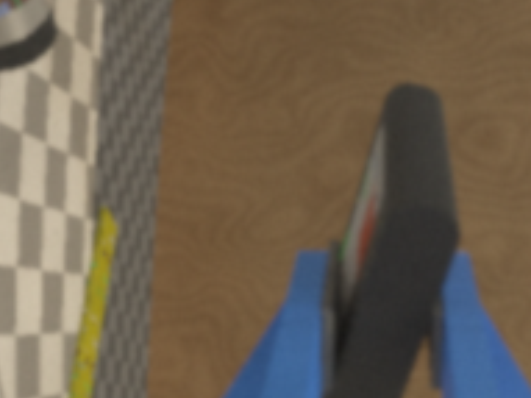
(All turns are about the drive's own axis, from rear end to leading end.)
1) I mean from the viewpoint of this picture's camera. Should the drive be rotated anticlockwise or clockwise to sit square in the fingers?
anticlockwise
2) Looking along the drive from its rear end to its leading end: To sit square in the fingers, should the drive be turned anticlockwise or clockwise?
anticlockwise
